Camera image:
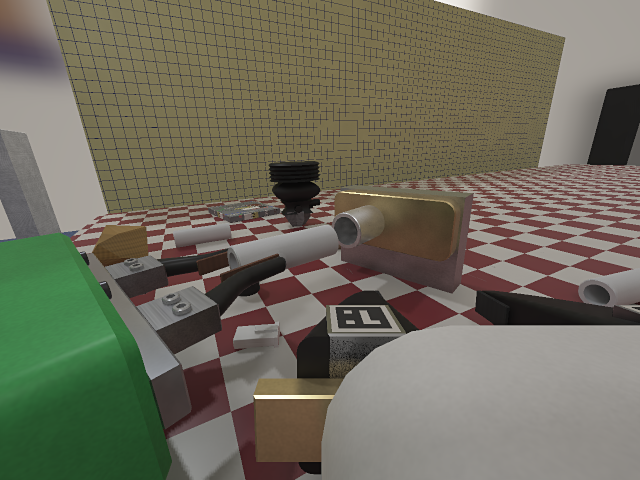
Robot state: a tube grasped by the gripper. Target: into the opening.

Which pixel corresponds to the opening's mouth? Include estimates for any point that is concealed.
(345, 231)
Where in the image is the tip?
(328, 240)
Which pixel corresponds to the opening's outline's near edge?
(356, 226)
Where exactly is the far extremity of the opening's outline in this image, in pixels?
(335, 235)
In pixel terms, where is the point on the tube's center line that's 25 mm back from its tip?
(288, 250)
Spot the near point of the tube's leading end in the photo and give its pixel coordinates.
(337, 236)
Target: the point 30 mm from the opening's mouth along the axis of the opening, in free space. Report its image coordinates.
(310, 244)
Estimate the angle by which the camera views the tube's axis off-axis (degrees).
54
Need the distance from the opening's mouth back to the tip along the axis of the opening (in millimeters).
19
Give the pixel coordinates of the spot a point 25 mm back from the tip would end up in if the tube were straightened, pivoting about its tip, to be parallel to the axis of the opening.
(294, 253)
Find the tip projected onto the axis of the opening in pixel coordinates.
(324, 239)
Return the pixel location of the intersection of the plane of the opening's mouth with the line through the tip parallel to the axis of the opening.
(349, 231)
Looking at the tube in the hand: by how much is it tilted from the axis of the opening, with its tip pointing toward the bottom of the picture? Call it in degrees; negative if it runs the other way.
6
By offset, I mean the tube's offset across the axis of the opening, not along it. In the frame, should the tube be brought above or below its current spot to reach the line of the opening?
Above
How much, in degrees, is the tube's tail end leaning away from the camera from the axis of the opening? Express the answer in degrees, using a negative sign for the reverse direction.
10
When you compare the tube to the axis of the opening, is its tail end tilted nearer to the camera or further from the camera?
further
